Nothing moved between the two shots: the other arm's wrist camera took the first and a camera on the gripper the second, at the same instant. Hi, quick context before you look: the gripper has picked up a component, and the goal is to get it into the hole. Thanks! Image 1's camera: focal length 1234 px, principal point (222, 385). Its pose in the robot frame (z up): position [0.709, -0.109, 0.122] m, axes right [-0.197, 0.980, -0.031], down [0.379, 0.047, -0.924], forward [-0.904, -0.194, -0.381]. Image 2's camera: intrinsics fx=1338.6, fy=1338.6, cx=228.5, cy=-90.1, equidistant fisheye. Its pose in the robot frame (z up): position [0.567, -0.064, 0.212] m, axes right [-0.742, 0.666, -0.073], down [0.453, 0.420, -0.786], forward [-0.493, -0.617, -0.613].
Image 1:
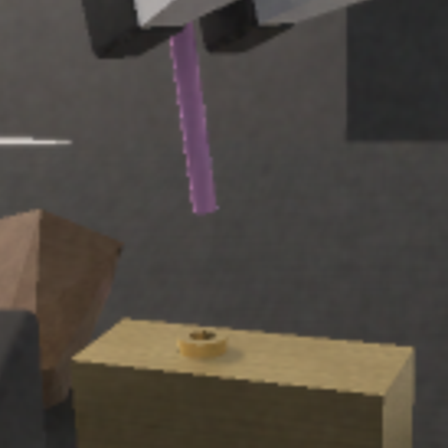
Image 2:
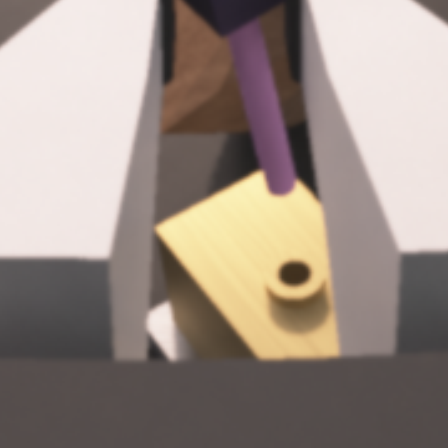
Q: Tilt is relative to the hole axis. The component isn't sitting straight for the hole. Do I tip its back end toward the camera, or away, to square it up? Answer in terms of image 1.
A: Away
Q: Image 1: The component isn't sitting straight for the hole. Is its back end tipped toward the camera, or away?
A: Toward
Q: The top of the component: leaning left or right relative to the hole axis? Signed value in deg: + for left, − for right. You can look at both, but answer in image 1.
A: 5
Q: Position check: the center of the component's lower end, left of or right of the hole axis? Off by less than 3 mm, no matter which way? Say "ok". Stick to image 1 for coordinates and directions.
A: ok
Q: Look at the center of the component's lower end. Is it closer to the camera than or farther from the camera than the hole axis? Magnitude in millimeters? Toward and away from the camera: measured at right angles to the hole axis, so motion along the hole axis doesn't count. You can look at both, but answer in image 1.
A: closer, 3.7 mm
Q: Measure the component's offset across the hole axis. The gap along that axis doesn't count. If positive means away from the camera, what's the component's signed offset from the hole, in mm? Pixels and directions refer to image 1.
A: -3.7 mm
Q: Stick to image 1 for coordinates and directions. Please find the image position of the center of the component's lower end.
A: (205, 209)
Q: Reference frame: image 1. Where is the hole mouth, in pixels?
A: (202, 335)
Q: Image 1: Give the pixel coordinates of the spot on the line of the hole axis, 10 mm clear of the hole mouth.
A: (200, 288)
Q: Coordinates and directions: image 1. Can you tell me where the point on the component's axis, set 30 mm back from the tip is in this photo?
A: (183, 49)
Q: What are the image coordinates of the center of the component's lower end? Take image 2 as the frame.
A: (281, 185)
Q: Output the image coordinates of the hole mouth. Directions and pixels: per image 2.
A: (294, 273)
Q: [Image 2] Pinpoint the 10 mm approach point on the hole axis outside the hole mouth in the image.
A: (292, 235)
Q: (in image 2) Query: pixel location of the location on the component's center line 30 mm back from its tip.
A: (244, 36)
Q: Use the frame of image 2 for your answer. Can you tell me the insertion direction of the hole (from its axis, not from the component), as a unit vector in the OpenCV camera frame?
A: [0.07, 0.79, 0.61]
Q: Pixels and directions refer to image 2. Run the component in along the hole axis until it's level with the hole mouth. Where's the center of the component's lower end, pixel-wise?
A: (288, 292)
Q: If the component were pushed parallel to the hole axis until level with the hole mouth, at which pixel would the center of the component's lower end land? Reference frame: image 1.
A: (210, 341)
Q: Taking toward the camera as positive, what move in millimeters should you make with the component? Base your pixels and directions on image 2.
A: -3.8 mm
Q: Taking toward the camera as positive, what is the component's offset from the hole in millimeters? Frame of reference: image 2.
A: 3.8 mm
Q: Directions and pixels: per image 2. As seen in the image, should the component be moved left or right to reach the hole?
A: Right
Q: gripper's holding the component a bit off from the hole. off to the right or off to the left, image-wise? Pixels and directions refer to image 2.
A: to the left
